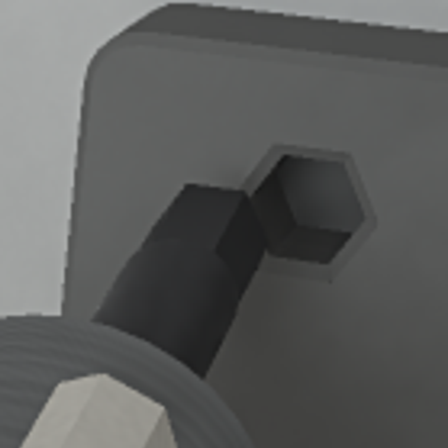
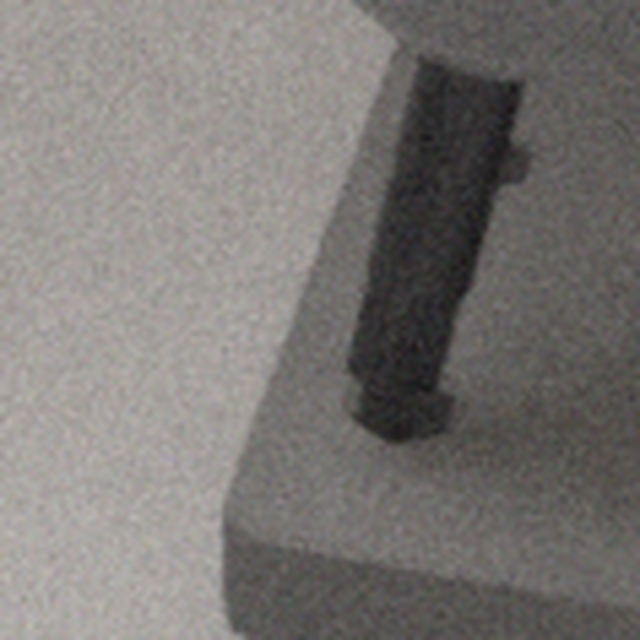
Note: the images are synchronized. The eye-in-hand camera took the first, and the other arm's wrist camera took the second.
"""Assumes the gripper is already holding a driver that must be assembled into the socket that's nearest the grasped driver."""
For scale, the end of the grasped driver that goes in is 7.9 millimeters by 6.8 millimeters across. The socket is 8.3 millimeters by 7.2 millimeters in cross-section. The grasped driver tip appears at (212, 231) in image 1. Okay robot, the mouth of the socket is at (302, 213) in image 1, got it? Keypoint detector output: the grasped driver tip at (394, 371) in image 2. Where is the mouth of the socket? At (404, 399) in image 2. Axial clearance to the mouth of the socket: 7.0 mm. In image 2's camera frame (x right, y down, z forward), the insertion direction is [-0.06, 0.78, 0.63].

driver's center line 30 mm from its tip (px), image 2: (474, 55)
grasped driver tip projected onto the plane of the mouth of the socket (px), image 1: (238, 205)
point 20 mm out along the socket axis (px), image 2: (411, 199)

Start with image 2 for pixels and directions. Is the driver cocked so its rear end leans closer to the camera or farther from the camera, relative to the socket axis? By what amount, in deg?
farther, 1°
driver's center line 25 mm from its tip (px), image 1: (117, 404)
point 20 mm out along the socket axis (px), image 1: (229, 294)

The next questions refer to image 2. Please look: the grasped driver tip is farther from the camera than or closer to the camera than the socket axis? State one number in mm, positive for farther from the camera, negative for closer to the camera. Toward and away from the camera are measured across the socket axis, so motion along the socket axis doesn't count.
-4

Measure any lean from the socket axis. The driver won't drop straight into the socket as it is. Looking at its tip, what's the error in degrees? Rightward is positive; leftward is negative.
-9°

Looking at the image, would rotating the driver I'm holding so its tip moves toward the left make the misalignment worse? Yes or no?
Yes
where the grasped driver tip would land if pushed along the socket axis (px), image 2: (392, 439)
